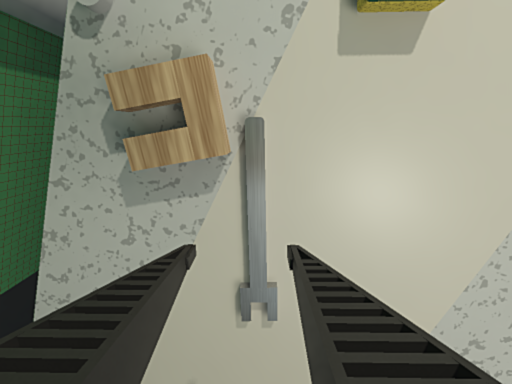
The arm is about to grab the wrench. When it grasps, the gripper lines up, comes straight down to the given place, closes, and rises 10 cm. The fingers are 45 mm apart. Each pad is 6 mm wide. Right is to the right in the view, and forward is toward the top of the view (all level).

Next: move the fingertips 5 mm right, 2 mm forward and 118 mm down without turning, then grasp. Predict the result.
It's held firmly, and lifts cleanly.

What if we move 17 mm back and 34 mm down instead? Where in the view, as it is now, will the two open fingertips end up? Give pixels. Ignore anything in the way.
[210, 249] and [281, 250]

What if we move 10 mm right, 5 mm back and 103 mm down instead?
[236, 201] and [287, 201]

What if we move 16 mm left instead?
[165, 249] and [255, 249]

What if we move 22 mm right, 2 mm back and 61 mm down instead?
[247, 214] and [309, 214]
